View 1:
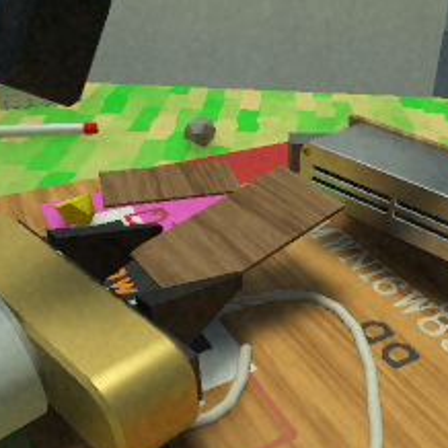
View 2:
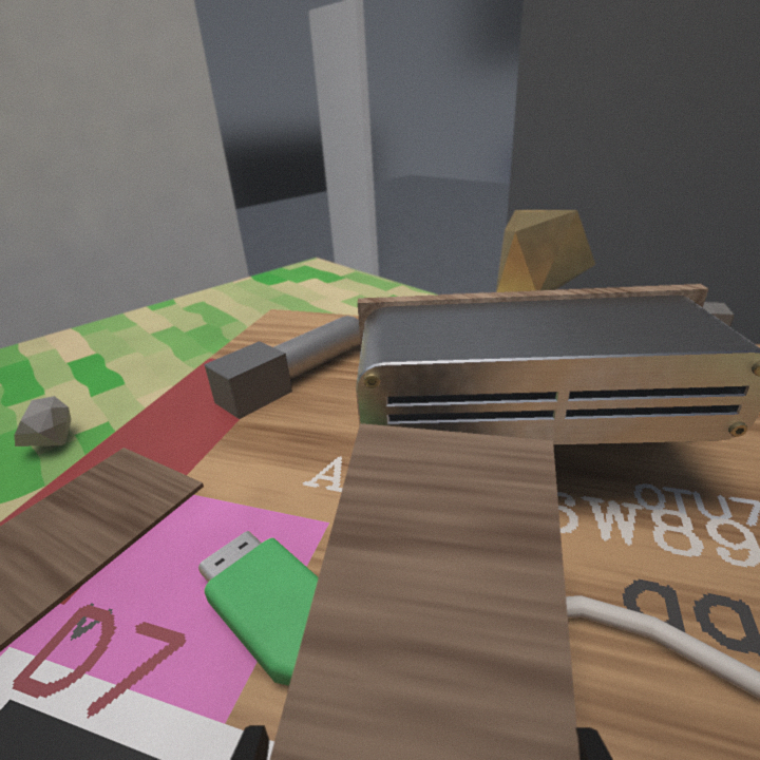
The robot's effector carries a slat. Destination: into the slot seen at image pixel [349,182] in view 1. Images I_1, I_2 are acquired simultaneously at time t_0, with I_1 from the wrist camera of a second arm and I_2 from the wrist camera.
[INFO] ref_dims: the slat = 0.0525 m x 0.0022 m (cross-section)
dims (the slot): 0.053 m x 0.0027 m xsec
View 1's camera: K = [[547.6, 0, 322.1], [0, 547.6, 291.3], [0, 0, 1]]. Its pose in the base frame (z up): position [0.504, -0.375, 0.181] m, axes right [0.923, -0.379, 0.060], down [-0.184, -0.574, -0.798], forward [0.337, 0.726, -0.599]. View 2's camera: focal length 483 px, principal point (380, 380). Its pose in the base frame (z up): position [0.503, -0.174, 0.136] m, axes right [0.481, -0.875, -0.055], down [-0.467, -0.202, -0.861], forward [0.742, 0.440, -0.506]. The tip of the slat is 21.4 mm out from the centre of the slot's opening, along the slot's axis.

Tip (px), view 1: (311, 185)
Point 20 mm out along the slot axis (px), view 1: (325, 194)
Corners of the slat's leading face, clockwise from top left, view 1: (281, 164), (345, 204), (345, 208), (282, 167)
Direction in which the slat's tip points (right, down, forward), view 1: [0.76, -0.54, 0.37]
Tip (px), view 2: (452, 433)
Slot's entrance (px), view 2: (471, 399)
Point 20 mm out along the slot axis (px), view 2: (480, 437)
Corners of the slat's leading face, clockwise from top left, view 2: (360, 423), (552, 440), (551, 445), (361, 428)
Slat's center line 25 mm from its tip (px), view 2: (445, 515)
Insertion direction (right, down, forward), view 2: [0.03, -0.51, 0.86]
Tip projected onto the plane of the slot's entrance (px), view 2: (446, 392)
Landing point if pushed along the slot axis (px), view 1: (338, 173)
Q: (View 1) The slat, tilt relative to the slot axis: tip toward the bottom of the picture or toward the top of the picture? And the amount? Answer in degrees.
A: 6° up
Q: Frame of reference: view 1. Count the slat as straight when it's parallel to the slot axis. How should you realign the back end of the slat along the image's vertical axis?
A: Tilt it up
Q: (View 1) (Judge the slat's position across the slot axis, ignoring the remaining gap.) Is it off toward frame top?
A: Yes
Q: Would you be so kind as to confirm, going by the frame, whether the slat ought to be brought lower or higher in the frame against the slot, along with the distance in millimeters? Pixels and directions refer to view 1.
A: Lower, 7.0 mm
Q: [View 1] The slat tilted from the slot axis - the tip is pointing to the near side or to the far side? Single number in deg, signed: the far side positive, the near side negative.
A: -17
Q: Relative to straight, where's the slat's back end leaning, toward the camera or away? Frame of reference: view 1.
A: It's leaning away from the camera.
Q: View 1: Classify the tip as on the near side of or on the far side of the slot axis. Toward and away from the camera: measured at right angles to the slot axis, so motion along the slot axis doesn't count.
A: Far side
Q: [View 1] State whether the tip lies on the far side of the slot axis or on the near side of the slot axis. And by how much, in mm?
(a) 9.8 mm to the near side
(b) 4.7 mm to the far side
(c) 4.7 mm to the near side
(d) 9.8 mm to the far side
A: b
